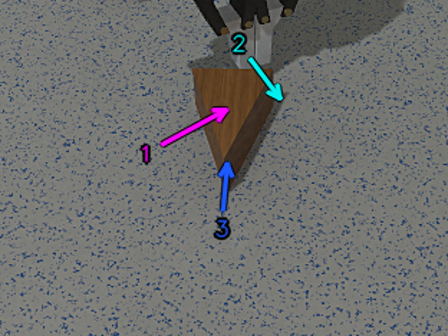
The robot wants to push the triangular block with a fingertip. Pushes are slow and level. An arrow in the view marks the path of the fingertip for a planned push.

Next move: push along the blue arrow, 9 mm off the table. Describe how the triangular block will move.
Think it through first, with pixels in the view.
The push goes from [223, 209] to [227, 164].
In the view, it goes mostly up.
The center of mass is at [230, 115]. Projected to the push's height, it's at [231, 120].
The push's line passes through the center of mass.
Pushing up, through the center of mass, slides it with almost no turn.
Answer: It slides along with almost no turn.
